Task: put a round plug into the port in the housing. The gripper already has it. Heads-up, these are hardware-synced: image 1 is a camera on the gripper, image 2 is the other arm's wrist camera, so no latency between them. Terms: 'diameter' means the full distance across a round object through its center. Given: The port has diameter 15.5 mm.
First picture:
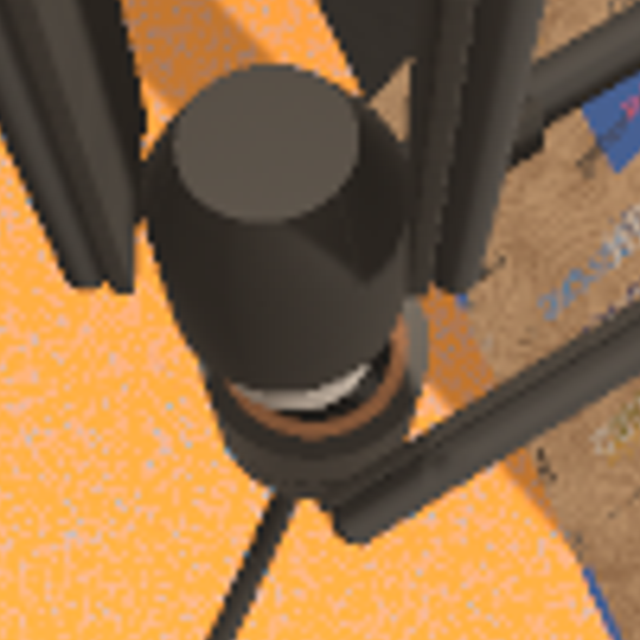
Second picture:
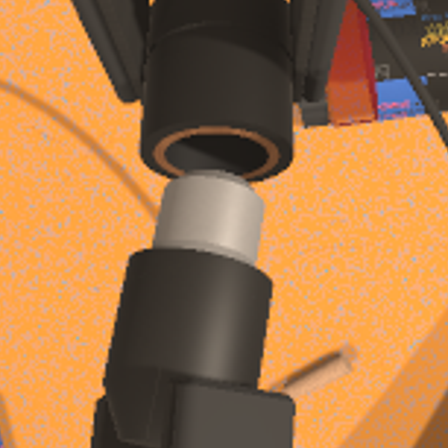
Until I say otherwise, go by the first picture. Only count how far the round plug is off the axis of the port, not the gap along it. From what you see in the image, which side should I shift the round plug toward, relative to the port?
The right

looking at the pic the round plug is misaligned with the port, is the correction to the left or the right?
to the right

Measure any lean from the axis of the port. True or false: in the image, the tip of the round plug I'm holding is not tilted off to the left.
True

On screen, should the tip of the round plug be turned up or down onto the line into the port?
up

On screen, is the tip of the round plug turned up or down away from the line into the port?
down

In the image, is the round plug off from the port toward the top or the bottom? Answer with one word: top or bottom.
bottom

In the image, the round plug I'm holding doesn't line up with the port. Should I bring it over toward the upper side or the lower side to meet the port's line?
upper

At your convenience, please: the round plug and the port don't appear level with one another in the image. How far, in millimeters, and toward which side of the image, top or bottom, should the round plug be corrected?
Toward the top, 1.0 mm
